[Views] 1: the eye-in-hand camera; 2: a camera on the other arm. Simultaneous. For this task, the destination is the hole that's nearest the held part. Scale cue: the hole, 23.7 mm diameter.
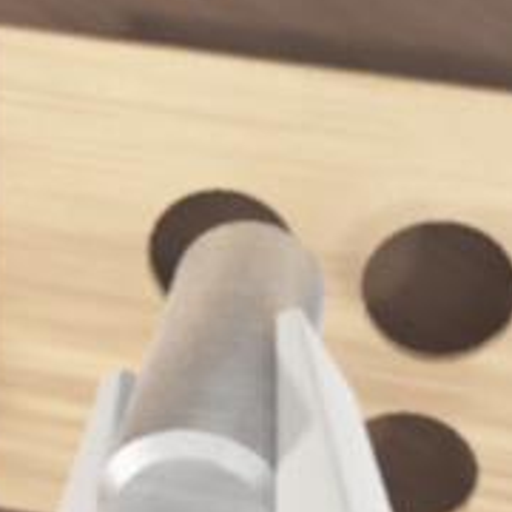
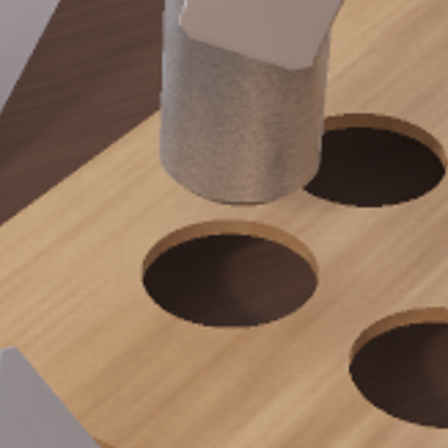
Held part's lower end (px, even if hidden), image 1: (252, 283)
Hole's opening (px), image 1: (222, 261)
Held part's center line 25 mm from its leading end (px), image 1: (228, 375)
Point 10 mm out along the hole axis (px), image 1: (211, 289)
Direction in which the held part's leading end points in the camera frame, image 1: [0.14, -0.50, 0.86]
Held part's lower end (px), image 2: (238, 167)
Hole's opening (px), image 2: (230, 272)
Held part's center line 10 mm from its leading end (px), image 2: (242, 103)
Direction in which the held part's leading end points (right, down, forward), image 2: [-0.05, 0.80, 0.60]
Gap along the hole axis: 1.21 cm
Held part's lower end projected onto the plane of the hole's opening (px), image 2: (238, 242)
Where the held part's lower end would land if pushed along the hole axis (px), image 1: (263, 249)

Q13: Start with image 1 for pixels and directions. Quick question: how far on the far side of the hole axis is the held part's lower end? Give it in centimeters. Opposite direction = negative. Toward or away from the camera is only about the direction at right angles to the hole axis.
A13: -0.42

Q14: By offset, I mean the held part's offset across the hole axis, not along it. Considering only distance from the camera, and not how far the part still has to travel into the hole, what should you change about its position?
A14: Move it farther from the camera

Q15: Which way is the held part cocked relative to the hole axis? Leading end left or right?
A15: Left

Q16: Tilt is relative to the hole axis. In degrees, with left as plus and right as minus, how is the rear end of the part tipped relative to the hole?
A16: -2°

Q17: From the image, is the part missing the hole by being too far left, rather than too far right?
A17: No

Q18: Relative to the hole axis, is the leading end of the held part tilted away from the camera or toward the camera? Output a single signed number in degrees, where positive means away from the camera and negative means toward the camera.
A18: -2

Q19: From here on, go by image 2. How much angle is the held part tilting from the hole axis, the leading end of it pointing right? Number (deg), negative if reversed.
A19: -2

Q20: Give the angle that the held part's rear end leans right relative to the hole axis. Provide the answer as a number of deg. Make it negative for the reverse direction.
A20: 2
